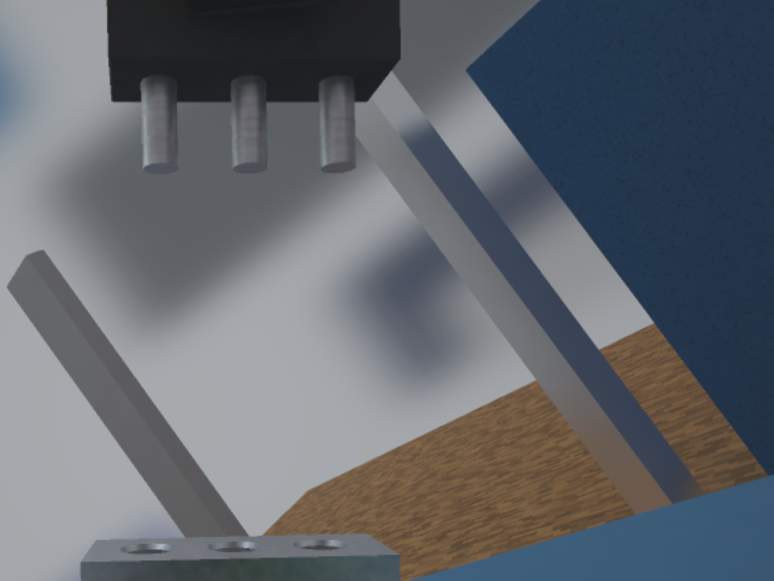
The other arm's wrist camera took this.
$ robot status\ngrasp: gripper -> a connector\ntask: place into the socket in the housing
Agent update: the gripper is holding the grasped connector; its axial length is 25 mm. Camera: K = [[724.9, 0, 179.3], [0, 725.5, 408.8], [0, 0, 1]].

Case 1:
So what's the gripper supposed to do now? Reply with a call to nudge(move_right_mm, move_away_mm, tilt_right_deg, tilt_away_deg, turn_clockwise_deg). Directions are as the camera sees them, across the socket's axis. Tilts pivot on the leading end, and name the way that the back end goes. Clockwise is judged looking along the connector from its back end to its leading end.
nudge(-3.3, 3.4, 0, 1, 4)

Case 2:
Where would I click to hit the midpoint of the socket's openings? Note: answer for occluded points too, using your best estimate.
(235, 546)

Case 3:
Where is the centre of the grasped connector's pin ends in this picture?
(250, 168)

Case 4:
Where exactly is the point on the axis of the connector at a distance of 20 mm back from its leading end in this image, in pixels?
(246, 18)

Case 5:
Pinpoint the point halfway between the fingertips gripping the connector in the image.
(263, 47)

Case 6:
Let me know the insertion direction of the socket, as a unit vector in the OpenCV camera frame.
[0.02, 1.00, -0.01]

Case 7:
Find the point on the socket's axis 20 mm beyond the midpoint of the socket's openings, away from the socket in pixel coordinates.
(231, 402)

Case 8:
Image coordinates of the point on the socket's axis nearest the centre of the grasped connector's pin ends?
(226, 177)

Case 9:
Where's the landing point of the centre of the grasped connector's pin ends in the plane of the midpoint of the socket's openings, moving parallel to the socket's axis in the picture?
(259, 551)
